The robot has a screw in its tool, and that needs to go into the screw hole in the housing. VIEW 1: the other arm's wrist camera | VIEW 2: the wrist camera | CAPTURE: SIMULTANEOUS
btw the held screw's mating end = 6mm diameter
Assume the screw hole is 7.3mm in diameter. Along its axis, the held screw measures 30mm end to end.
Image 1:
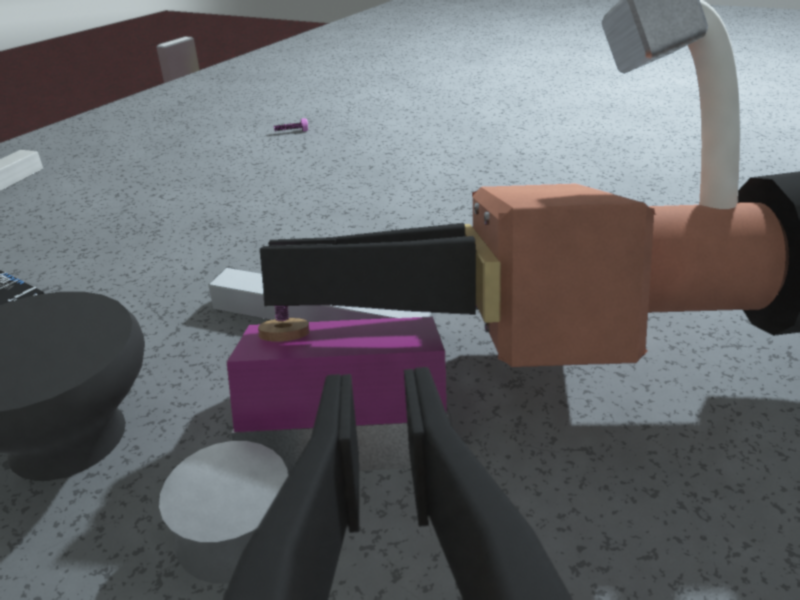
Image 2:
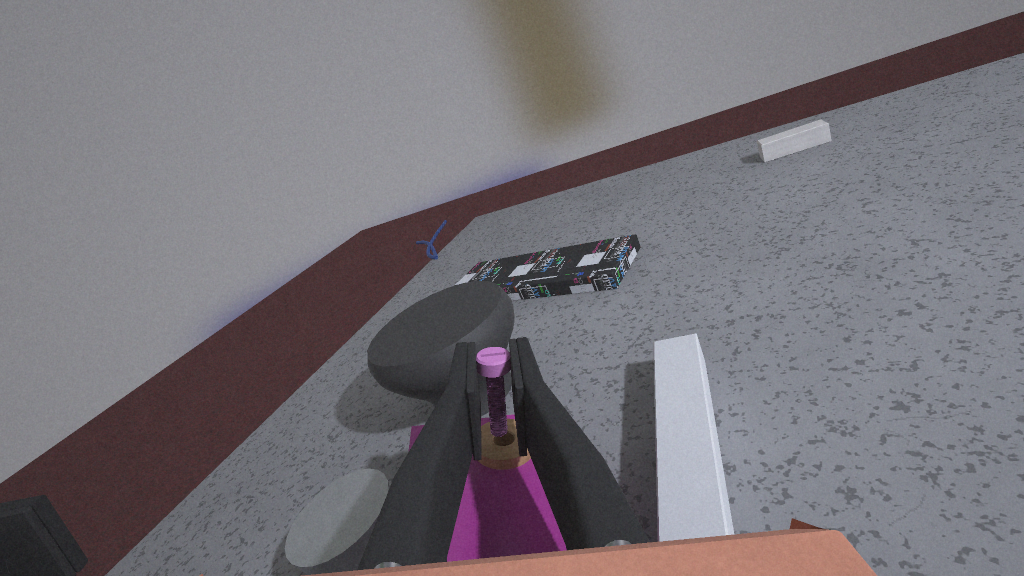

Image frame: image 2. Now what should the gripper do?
Shift the screw 1.4 mm right. Then slide it straight in.
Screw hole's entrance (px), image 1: (283, 325)
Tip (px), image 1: (282, 319)
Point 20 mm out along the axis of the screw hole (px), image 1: (279, 279)
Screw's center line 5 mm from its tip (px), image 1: (281, 308)
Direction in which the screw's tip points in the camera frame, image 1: [0.03, 0.97, 0.24]
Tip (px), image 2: (499, 431)
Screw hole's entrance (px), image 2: (503, 438)
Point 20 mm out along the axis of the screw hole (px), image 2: (499, 388)
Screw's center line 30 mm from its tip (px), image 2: (492, 354)
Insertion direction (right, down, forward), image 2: [0.06, 0.93, 0.36]
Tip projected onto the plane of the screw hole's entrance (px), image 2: (499, 438)
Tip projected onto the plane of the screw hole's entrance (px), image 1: (282, 326)
